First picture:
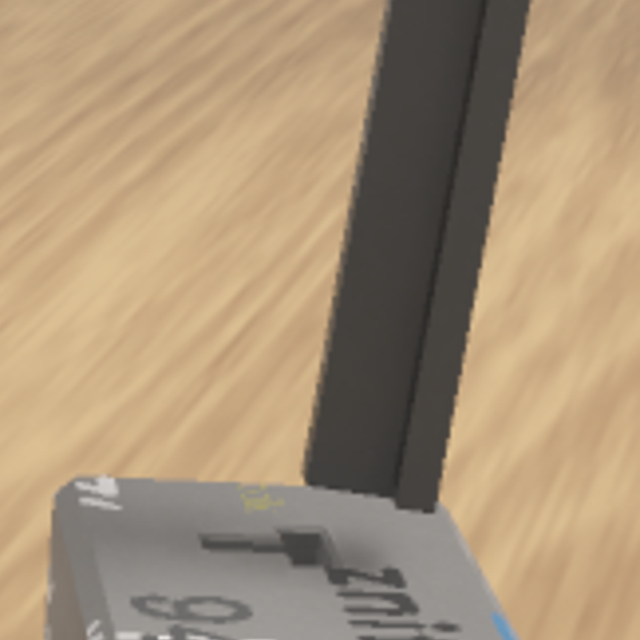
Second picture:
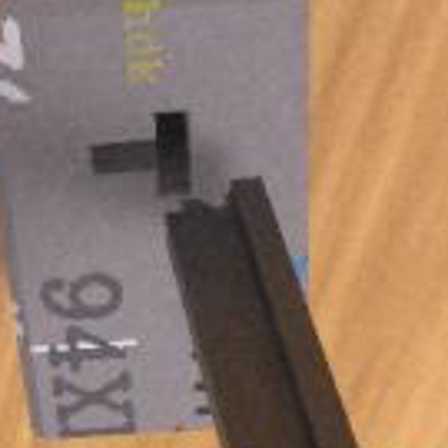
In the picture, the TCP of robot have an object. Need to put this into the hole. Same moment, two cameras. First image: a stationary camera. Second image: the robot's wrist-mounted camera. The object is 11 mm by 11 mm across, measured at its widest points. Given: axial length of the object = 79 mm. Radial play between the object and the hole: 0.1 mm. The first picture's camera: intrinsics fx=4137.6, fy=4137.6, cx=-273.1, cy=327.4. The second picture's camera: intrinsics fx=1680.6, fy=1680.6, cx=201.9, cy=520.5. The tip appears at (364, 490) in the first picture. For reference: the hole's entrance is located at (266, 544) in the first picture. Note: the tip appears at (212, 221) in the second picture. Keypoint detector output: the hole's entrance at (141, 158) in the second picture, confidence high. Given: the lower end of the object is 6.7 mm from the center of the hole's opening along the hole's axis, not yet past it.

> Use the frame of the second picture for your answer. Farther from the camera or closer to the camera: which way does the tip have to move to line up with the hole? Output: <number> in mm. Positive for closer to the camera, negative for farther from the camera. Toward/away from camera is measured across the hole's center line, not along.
5

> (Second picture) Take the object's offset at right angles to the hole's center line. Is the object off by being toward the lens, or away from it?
Away from the lens, 5 mm.

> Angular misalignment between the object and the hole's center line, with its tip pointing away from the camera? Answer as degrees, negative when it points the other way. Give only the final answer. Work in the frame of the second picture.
3.1

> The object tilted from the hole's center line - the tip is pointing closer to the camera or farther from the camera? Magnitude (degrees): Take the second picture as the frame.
Farther, 3.1 deg

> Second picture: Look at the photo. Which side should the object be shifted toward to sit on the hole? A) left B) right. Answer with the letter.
A

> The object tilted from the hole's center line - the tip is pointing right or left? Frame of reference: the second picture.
Left

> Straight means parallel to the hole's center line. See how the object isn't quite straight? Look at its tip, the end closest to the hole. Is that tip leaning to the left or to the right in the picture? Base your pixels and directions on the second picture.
Left
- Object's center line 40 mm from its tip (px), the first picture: (447, 39)
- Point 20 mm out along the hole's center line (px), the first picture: (284, 325)
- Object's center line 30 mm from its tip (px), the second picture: (261, 382)
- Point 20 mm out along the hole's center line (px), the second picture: (149, 266)
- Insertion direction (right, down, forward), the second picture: [-0.06, -0.72, 0.69]
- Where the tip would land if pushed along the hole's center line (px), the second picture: (208, 187)
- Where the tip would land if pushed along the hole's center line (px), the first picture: (358, 563)
